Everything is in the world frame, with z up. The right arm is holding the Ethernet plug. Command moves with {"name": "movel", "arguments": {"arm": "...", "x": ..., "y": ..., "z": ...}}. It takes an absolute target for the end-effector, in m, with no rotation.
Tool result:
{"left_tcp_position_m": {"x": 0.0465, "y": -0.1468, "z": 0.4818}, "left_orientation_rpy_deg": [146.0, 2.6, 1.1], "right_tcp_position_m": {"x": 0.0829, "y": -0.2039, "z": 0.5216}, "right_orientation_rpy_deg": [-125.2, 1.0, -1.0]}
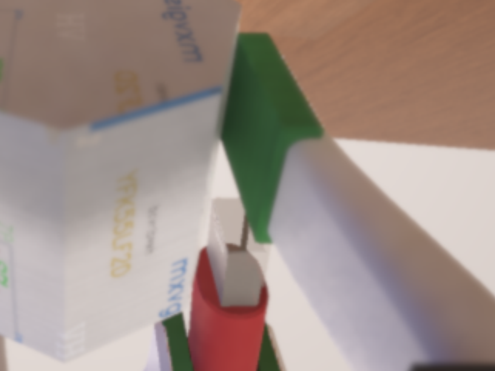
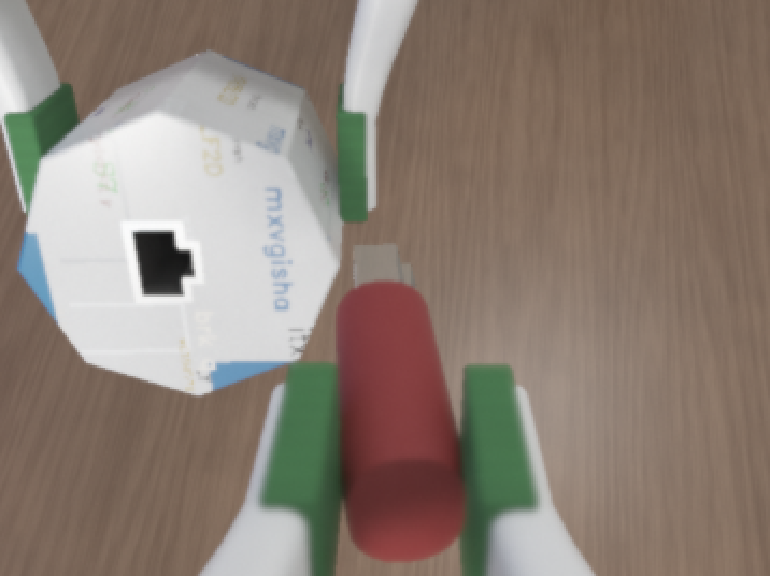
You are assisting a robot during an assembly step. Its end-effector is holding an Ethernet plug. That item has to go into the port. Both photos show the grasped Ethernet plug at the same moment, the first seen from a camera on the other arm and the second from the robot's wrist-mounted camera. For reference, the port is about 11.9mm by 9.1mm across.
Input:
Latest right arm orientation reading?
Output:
[-125.2, 1.0, -1.0]
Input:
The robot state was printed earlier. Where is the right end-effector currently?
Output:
{"x": 0.0829, "y": -0.2039, "z": 0.5216}
